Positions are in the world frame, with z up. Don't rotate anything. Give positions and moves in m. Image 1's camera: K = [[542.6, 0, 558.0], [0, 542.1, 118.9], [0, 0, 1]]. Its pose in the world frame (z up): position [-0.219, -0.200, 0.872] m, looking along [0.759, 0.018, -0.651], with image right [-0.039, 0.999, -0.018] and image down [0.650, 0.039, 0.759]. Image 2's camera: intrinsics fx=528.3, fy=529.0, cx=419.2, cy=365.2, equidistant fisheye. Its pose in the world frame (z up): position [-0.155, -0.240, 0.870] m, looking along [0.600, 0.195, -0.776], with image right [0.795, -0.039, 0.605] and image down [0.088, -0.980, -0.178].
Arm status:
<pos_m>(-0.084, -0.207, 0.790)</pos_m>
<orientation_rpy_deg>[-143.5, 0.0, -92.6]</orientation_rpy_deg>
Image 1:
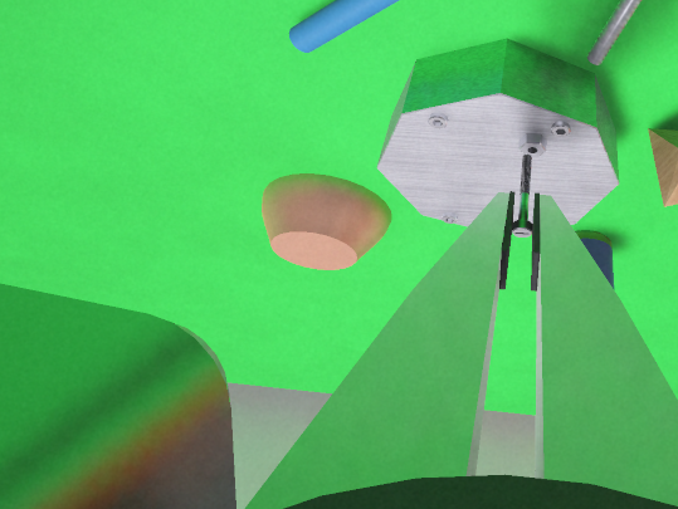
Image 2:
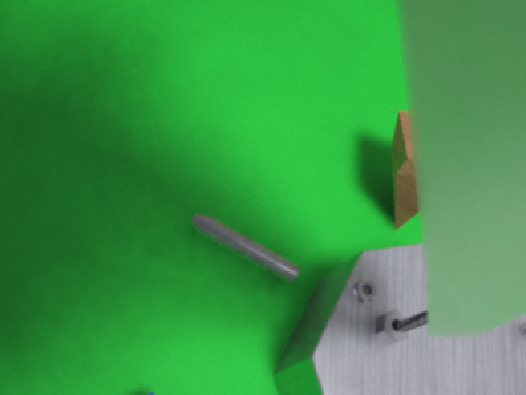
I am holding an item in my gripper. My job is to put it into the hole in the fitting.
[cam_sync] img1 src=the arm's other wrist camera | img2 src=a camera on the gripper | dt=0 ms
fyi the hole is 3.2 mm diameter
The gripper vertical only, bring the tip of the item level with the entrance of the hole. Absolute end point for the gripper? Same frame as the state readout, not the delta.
(-0.084, -0.207, 0.787)
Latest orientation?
[-143.5, 0.0, -92.6]
